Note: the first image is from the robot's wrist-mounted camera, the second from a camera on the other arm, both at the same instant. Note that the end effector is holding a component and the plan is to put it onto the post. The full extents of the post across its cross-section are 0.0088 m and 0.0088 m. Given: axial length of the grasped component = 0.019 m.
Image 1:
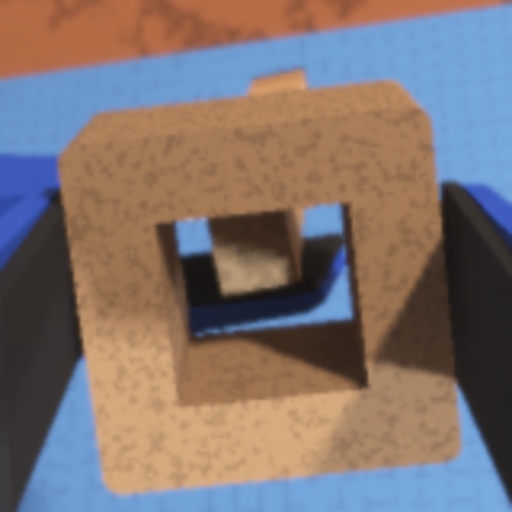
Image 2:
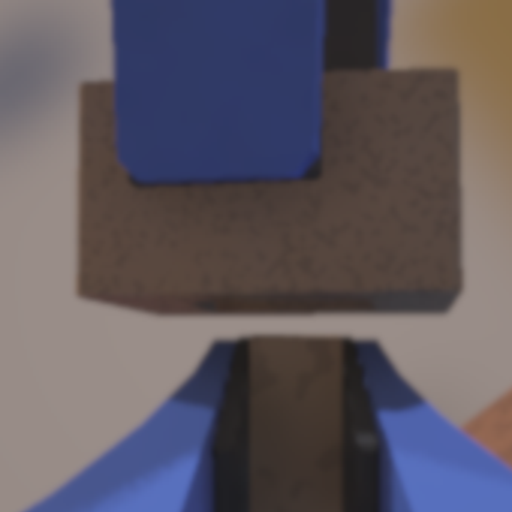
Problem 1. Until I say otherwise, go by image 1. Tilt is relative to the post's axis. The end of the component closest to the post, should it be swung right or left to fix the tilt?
It should be swung right.
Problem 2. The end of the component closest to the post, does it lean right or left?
It leans left.
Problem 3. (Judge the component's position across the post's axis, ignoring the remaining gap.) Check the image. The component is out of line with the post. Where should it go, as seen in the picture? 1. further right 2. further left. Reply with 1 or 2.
2
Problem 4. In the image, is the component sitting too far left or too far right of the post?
Right
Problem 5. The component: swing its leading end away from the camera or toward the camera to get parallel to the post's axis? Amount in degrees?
1 degree toward
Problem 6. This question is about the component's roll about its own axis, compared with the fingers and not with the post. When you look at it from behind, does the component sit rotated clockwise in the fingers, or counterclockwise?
counterclockwise
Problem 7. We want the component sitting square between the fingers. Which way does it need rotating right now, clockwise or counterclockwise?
It needs rotating clockwise, by 6°.
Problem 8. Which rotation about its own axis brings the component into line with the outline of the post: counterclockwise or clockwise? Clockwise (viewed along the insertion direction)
counterclockwise
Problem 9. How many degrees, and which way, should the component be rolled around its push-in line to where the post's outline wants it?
6° counterclockwise.
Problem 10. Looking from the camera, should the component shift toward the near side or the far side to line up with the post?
Far side
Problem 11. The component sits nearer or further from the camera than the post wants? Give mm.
Nearer, 1.4 mm.
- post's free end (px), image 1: (253, 251)
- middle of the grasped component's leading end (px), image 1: (261, 248)
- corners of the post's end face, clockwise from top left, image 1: (206, 222), (282, 206), (299, 281), (223, 296)
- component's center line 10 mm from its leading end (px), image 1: (262, 276)
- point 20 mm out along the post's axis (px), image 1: (240, 313)
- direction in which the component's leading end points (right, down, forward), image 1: [0.03, -0.15, 0.99]
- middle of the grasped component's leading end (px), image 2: (285, 306)
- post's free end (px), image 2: (295, 334)
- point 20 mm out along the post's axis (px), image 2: (294, 136)
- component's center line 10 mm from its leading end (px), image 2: (285, 209)
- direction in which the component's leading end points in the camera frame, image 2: [0.00, 1.00, -0.09]
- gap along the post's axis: 2.8 mm
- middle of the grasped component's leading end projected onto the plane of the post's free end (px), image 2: (285, 334)
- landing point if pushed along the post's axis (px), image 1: (263, 241)
